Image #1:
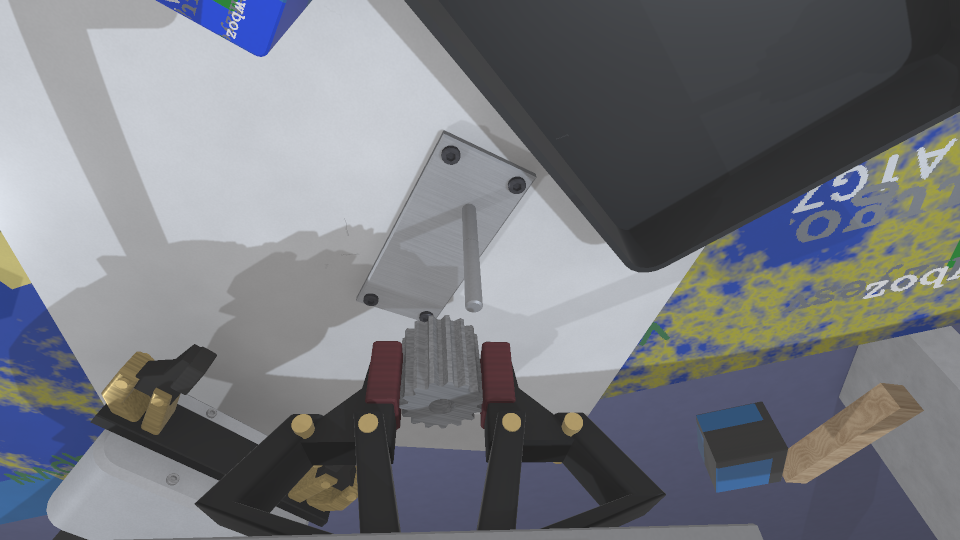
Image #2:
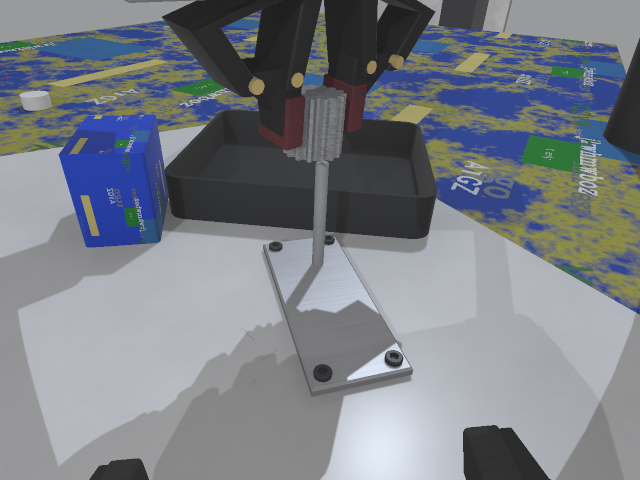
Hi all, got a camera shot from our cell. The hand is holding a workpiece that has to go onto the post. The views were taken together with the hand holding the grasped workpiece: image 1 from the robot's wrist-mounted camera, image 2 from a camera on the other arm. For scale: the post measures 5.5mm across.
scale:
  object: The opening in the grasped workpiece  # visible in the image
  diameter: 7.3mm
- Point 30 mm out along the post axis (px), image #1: (478, 392)
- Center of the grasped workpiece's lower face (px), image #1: (440, 340)
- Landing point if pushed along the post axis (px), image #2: (311, 172)
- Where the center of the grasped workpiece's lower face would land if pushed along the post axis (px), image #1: (440, 318)
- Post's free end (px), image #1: (474, 307)
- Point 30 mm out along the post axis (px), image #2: (325, 88)
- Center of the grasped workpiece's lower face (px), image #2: (311, 151)
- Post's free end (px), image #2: (322, 162)
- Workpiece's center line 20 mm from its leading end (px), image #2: (315, 98)
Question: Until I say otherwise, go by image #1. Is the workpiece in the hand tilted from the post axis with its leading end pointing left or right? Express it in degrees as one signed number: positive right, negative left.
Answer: -2
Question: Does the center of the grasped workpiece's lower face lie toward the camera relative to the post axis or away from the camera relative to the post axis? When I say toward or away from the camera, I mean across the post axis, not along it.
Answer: Away
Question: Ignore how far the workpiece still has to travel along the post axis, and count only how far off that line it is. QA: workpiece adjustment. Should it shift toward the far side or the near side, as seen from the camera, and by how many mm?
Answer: Near side, 4.5 mm
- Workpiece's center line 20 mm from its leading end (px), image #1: (442, 398)
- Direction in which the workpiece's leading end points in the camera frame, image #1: [-0.09, -0.67, 0.74]
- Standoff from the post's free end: 0.86 cm
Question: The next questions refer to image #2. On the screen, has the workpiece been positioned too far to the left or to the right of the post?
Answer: It has been positioned too far to the left.
